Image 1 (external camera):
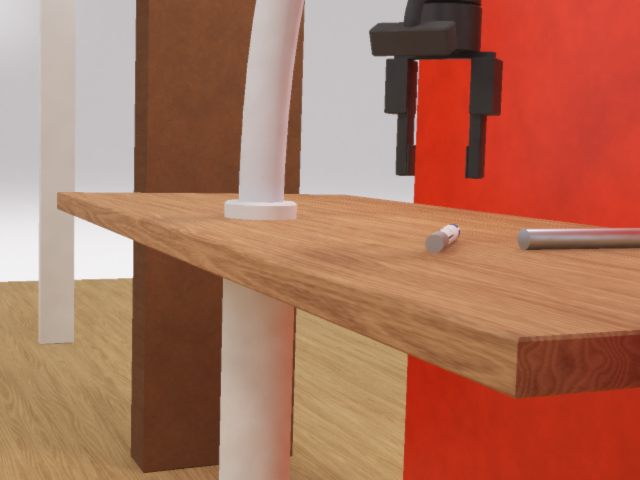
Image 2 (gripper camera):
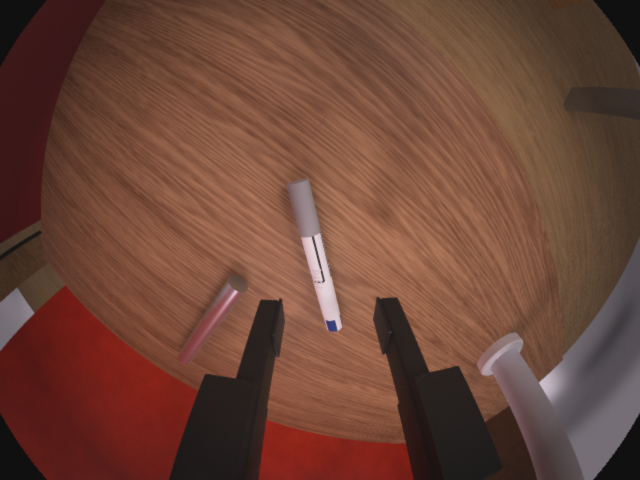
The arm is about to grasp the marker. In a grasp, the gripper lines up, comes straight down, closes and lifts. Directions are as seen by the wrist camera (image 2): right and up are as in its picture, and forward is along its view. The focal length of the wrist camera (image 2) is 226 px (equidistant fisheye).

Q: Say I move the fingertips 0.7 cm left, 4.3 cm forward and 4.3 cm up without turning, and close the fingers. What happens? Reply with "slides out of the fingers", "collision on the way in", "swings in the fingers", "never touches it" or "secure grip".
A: secure grip
